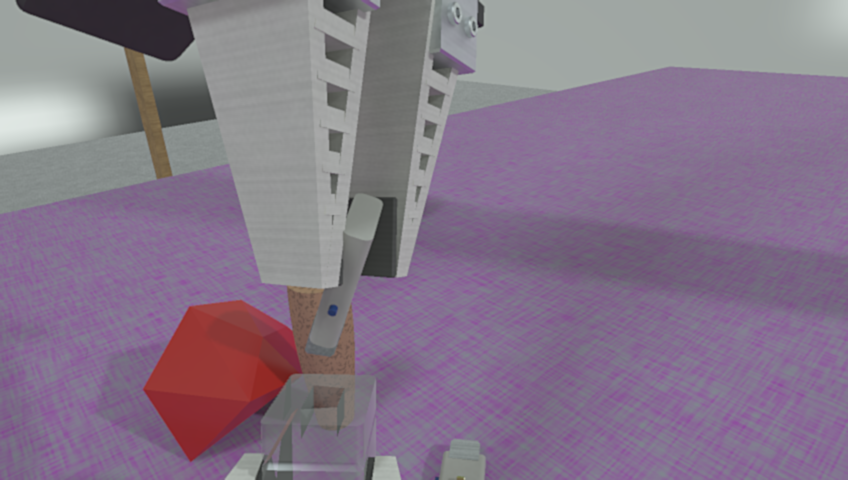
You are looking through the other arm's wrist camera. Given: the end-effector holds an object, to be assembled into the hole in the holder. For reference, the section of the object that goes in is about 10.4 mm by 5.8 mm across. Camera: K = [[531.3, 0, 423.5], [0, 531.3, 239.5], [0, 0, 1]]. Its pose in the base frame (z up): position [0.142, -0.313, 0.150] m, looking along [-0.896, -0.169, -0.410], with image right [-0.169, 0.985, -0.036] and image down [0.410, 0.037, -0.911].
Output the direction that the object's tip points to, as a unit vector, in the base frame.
[-0.09, -0.38, -0.92]
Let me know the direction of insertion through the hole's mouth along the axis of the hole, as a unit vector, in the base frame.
[0.29, 0.00, -0.96]
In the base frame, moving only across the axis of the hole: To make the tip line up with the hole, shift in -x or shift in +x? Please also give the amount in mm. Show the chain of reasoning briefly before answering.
Move right ≈ 0.1 mm, along [-0.34, 0.93, -0.10]
Move away from the camera ≈ 0.0 mm, along [-0.90, -0.36, -0.27]
x: 0.1 × -0.34 + 0.0 × -0.9 = 0.0 mm
Answer: 0.0 mm
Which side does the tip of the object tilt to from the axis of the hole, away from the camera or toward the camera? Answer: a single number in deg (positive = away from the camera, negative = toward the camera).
28
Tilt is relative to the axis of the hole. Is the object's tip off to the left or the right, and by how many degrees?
The left, 13°
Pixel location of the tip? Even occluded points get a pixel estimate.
(322, 342)
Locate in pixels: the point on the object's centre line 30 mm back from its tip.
(359, 227)
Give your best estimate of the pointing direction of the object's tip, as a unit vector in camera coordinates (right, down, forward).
[-0.32, 0.79, 0.52]
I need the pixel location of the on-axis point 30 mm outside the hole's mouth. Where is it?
(322, 257)
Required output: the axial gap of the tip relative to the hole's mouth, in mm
12.0 mm
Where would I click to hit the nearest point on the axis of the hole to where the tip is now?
(323, 342)
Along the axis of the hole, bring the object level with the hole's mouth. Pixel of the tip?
(323, 397)
